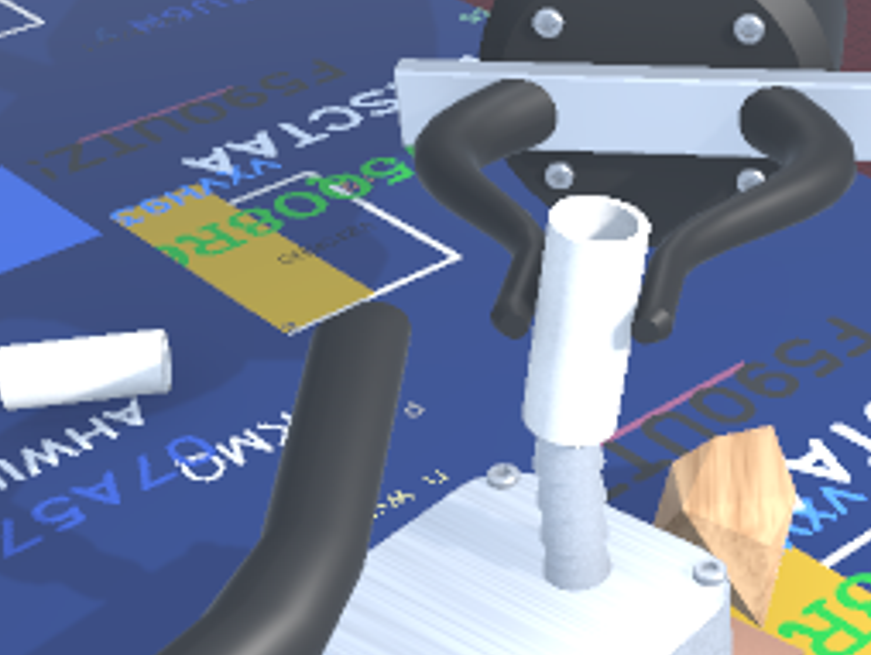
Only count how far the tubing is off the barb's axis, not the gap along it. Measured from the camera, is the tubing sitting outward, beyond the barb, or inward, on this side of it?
Inward

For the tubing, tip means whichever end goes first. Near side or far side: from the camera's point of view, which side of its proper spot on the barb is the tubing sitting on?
Near side

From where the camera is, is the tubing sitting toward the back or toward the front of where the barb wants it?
front

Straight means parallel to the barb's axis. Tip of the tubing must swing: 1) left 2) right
2

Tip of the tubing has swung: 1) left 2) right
1
